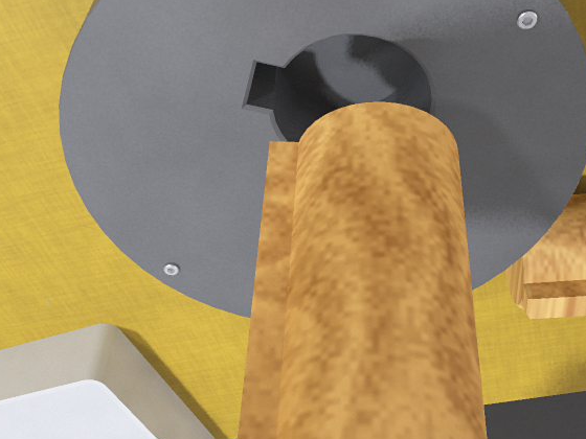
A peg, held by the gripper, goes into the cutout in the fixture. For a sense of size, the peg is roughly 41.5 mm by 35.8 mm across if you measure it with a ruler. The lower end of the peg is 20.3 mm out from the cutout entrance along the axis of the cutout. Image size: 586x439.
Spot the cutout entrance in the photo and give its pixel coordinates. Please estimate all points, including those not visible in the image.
[351, 107]

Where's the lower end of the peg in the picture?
[376, 155]

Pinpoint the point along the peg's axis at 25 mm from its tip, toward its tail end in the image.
[377, 247]

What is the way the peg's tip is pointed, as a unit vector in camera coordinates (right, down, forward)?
[0.06, -0.78, 0.62]

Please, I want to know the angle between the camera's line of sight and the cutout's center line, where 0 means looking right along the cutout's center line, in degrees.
35

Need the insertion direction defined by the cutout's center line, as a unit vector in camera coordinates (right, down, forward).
[0.02, -0.66, 0.75]

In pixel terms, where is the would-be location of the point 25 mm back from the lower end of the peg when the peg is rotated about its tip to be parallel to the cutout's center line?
[384, 233]

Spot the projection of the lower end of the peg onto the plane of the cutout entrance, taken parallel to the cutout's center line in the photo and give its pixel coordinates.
[370, 104]

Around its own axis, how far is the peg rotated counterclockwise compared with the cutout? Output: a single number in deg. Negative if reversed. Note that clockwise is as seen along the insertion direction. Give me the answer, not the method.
14

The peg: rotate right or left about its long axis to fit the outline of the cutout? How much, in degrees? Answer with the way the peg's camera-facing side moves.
14 degrees right

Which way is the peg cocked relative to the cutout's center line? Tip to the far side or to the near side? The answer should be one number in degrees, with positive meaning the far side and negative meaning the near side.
-10

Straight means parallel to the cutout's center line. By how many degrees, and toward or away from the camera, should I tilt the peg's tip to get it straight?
10 degrees, away from the camera.
